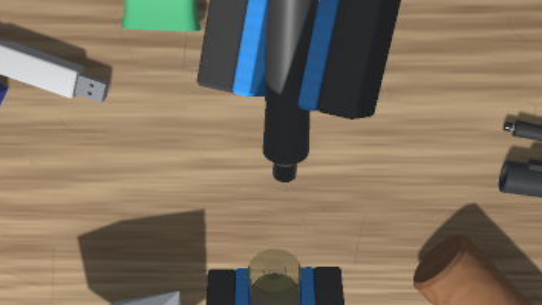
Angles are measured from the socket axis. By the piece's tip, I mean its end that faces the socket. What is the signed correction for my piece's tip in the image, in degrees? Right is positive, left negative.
2.4°

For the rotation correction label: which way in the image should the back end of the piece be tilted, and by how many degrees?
Left, 2.4°

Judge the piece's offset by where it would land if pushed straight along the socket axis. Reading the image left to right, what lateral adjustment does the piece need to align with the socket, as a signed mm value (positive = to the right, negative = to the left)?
-1.9 mm

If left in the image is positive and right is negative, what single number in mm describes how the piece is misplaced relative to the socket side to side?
-1.9 mm

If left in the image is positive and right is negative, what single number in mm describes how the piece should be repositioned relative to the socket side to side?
+1.9 mm

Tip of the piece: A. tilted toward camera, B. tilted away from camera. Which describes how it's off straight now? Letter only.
A

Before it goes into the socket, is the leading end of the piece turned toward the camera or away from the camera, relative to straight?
toward

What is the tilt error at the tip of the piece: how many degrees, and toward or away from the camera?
7.8° toward the camera
